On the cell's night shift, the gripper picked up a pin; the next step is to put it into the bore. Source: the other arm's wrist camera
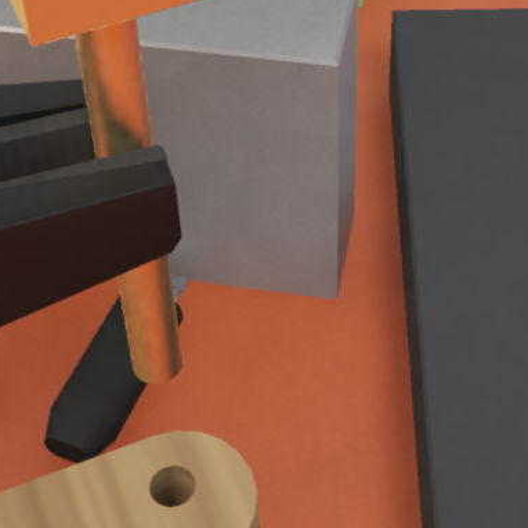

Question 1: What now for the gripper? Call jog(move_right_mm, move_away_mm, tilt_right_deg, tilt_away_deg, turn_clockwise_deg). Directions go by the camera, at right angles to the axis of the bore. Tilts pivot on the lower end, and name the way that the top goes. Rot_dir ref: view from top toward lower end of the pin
jog(-0.5, -0.4, 0, -2, 0)
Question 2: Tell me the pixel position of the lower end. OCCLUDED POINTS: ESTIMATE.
(157,363)
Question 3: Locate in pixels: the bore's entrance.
(172,486)
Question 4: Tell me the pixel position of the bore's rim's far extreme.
(169,466)
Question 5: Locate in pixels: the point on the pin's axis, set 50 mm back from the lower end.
(108,45)
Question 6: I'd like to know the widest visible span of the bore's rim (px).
47 px
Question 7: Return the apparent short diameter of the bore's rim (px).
40 px
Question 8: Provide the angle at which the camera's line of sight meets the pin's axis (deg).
39°
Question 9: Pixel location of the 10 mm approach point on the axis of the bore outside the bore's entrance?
(166,445)
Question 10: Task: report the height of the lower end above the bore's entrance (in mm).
27.5 mm
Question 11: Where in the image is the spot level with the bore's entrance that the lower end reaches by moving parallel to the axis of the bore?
(175,482)
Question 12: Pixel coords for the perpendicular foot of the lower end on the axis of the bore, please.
(154,367)
